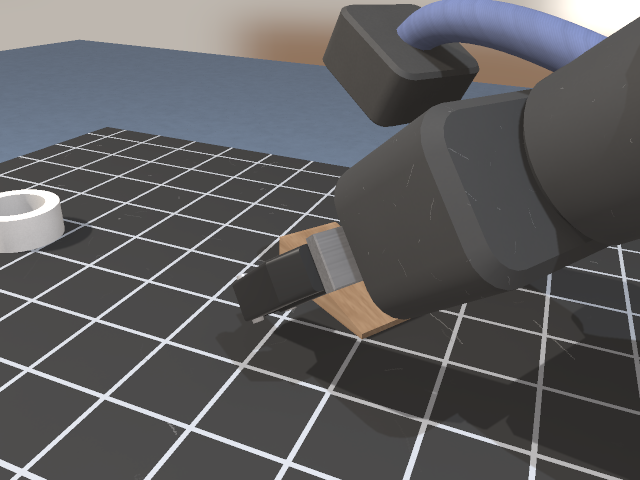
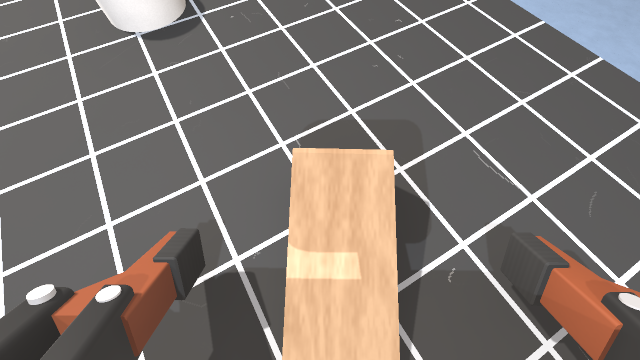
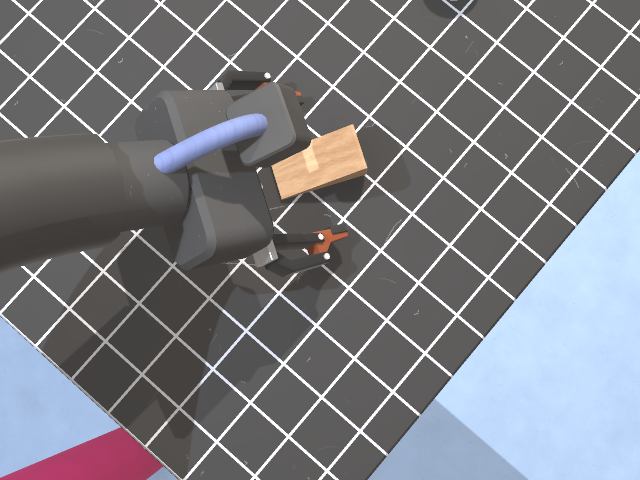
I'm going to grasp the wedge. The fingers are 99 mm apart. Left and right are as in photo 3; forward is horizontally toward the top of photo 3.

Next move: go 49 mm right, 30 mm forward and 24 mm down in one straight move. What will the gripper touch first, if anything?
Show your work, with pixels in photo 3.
Path of the gripper's tip: [319, 165] to [379, 136]
Height above the table: 13 mm to -10 mm
After 21 mm, a finger hits the table at [355, 225].
Answer: The table
